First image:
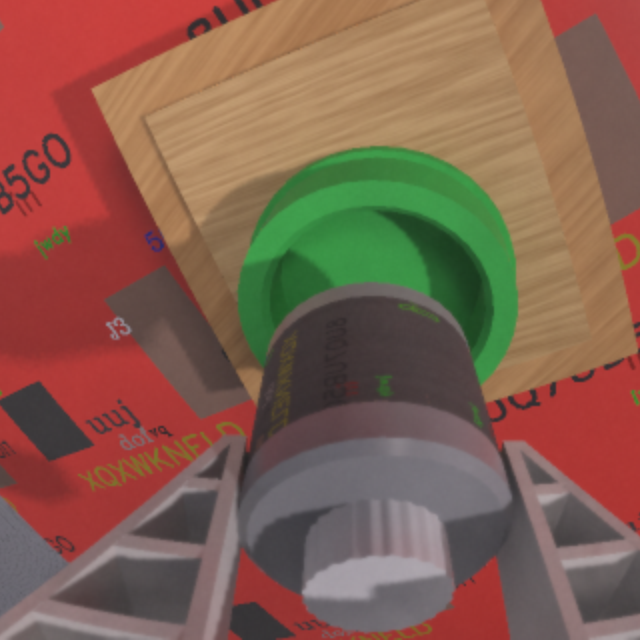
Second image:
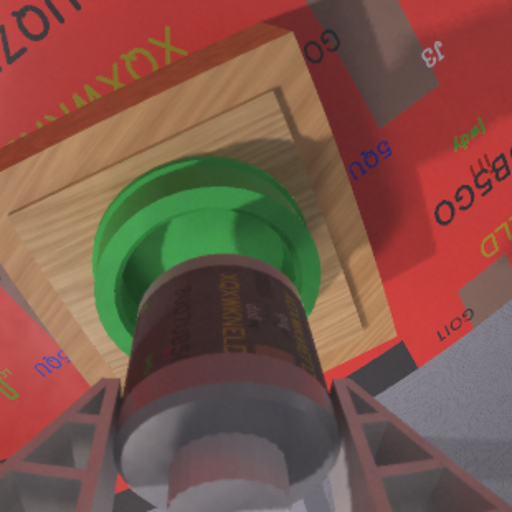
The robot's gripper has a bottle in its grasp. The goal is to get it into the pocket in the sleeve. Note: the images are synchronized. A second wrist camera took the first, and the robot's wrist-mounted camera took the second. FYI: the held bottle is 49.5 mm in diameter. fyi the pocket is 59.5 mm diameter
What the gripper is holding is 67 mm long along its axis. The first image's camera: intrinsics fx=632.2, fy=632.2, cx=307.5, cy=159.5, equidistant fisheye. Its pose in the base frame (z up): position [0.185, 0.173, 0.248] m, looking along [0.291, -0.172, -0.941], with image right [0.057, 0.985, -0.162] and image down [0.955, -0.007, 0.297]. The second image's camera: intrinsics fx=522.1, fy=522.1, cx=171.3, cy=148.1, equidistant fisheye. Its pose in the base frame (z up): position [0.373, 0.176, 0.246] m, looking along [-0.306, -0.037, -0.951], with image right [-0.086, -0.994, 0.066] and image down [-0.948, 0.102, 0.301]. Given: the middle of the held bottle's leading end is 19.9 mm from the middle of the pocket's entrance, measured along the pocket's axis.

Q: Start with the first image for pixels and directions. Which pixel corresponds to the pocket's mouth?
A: [376, 314]
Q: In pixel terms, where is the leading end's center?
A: [367, 365]
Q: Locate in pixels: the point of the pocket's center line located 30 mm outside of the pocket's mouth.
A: [367, 381]
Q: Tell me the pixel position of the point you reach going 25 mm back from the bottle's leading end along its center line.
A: [371, 433]
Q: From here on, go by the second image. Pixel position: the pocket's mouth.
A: [210, 293]
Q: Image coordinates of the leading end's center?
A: [220, 321]
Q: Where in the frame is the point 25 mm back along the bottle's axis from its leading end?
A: [223, 378]
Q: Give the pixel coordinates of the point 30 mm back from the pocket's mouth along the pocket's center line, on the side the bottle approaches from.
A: [224, 350]
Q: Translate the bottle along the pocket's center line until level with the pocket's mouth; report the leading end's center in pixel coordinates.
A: [212, 286]
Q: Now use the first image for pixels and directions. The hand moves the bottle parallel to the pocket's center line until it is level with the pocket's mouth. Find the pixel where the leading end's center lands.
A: [373, 323]
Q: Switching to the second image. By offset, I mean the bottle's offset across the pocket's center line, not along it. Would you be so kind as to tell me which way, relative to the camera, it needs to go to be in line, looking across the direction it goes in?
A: Away from the camera
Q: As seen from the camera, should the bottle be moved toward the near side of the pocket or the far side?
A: far
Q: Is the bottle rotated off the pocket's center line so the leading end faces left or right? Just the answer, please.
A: Right
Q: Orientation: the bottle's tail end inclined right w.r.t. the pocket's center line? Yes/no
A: No
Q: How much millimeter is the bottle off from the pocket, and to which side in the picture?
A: 1.1 mm to the right
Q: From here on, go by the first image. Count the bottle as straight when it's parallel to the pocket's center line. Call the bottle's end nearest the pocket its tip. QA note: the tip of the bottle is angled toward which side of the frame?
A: Left
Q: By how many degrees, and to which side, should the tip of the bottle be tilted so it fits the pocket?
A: 7° to the right
